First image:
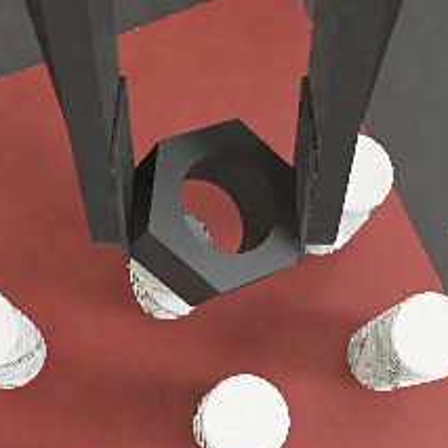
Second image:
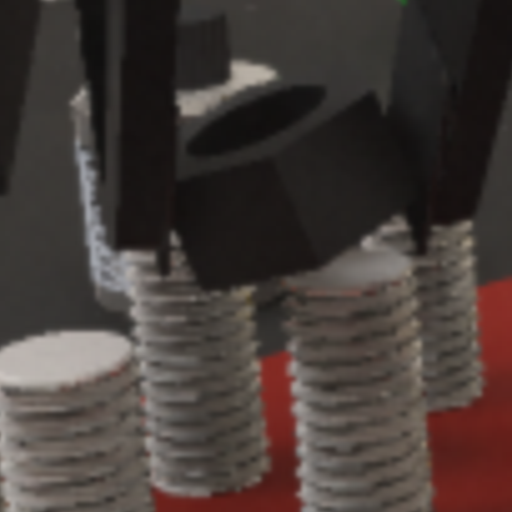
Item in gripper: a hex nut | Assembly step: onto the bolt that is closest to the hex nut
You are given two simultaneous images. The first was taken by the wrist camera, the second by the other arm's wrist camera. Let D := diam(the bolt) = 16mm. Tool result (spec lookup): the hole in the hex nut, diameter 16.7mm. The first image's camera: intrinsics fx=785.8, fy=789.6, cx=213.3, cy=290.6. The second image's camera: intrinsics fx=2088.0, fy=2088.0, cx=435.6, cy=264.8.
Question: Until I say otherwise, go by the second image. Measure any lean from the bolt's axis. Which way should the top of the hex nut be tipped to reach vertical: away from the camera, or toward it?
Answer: away
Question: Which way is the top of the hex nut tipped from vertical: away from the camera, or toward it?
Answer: toward
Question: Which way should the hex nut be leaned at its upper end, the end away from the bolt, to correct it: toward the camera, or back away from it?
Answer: Back away from it
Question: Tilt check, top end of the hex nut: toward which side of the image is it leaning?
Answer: Left
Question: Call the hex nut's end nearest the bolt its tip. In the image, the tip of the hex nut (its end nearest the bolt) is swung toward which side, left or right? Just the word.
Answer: right
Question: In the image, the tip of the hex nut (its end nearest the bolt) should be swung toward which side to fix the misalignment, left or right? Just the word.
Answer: left
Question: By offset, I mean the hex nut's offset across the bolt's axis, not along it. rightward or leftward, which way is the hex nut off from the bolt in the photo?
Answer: leftward
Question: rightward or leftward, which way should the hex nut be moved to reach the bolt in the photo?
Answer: rightward
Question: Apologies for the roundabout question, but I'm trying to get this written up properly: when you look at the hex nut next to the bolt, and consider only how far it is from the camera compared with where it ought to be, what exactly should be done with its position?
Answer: Move it farther from the camera
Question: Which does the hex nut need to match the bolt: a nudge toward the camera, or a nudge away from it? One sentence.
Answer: It needs a nudge away from the camera.
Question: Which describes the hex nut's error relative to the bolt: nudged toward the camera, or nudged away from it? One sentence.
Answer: It's nudged toward the camera.
